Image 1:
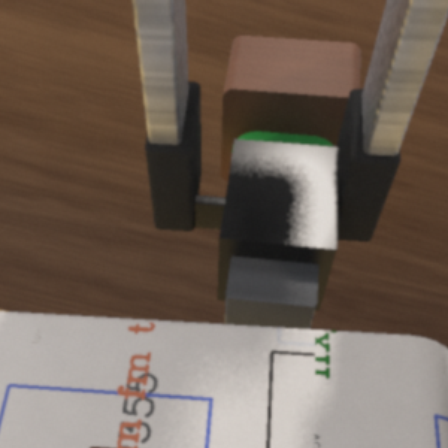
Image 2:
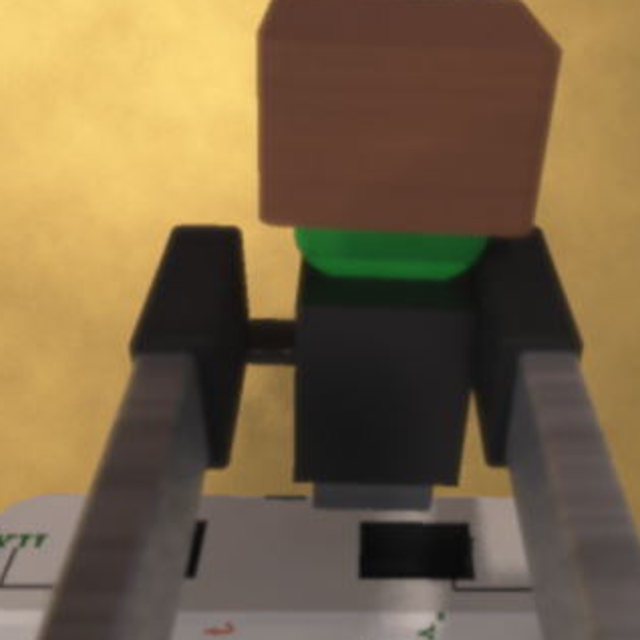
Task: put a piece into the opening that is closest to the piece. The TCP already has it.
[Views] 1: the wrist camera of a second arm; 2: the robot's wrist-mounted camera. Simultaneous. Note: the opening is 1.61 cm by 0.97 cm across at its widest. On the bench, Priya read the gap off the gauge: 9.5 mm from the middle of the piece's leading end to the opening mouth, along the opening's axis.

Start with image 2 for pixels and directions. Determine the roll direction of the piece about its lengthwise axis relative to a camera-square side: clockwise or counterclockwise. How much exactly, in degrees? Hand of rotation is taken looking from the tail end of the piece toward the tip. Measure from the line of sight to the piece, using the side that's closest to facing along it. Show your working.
Across its tip, its midline runs from (317, 484) to (424, 487)
Square to the camera, that would run from (317, 482) to (425, 490)
So it's rolled about 4° counterclockwise
Answer: 4° counterclockwise

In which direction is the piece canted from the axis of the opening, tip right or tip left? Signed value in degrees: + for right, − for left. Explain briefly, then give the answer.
Tip at (371, 486)
50 mm back along its center line: (395, 148)
If it were straight, that would be at (375, 160)
The difference has a component of 18.5 px right
At about 9.31 px/mm, that's 18.5 / 9.31 = 2.0 mm
Its tail end leans asin(2.0 / 50) = 2° that way, so its tip points left
Answer: -2

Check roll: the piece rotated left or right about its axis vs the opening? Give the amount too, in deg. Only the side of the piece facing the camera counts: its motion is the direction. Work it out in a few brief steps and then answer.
Across its tip, its midline runs from (317, 484) to (424, 487)
Matched to the opening, that would run from (317, 484) to (424, 488)
So it's rolled about 1° right
Answer: 1° right

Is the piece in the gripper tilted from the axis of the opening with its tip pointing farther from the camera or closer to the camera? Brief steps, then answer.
Tip at (371, 486)
50 mm back along its center line: (395, 148)
If it were straight, that would be at (375, 160)
The difference has a component of 14.2 px farther from the camera
At about 4.12 px/mm, that's 14.2 / 4.12 = 3.4 mm
Its tail end leans asin(3.4 / 50) = 4° that way, so its tip points closer to the camera
Answer: closer

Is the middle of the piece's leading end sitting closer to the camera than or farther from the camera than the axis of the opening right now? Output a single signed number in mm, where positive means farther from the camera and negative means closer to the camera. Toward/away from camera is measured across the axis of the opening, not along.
2.8

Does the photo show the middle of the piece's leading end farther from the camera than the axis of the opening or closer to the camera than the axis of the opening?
farther
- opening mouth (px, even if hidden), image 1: (306, 359)
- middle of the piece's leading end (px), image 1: (268, 317)
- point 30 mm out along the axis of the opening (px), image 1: (308, 217)
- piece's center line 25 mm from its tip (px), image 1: (278, 214)
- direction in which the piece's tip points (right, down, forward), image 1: [-0.14, 0.86, -0.50]
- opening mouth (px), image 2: (415, 549)
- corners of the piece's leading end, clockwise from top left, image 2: (318, 462), (422, 464), (427, 511), (315, 509)
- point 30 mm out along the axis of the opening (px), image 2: (425, 390)
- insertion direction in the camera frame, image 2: [-0.02, 0.85, 0.53]
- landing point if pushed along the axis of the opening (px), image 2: (370, 531)
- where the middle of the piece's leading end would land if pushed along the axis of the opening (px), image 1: (266, 364)

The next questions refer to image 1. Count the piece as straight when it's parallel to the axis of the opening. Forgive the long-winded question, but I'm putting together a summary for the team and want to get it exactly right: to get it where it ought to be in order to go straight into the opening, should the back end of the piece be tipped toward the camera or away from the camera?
Toward
